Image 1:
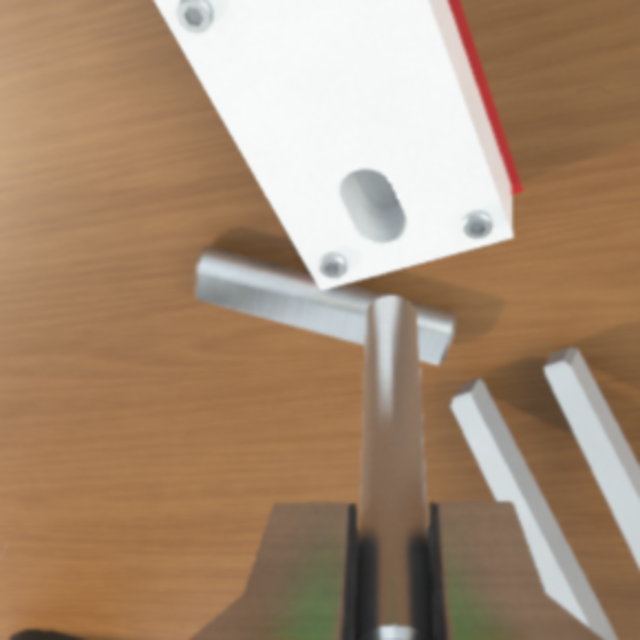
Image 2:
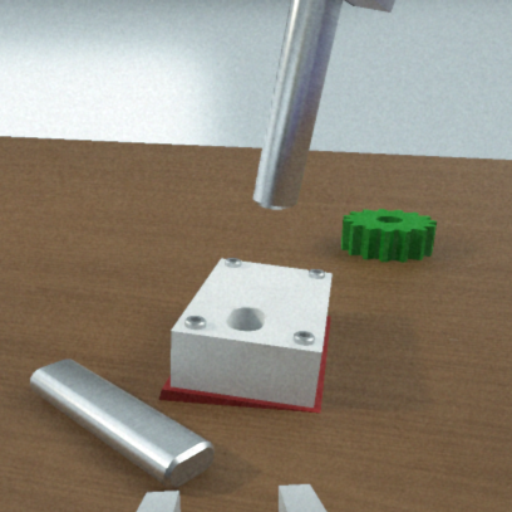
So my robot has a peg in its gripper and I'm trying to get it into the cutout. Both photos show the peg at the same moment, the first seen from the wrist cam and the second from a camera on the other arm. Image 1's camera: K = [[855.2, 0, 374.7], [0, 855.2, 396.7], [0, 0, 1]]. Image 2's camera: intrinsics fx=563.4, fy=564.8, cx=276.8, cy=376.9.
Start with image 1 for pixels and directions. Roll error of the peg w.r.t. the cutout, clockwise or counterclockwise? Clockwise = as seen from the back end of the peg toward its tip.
clockwise
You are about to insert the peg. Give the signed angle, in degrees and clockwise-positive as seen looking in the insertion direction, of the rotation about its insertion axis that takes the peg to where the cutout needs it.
-21.3°
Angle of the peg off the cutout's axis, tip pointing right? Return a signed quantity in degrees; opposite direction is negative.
-4.1
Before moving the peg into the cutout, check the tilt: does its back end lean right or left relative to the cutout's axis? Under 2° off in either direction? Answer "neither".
right
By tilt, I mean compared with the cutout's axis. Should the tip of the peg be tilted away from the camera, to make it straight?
No
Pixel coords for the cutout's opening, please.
[373, 208]
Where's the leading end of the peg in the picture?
[391, 330]
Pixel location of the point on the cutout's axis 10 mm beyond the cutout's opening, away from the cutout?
[368, 238]
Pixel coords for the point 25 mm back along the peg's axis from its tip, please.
[392, 434]
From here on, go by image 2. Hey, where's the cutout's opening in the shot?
[246, 318]
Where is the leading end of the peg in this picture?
[274, 205]
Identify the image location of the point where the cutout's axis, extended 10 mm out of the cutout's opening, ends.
[249, 286]
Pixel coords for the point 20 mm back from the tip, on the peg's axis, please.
[291, 123]
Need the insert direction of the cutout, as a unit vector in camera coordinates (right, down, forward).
[-0.10, 0.86, 0.50]
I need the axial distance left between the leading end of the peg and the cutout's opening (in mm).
34.4
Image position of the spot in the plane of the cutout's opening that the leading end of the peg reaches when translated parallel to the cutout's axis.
[263, 324]
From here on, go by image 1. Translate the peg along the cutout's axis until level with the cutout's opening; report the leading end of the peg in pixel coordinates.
[405, 212]
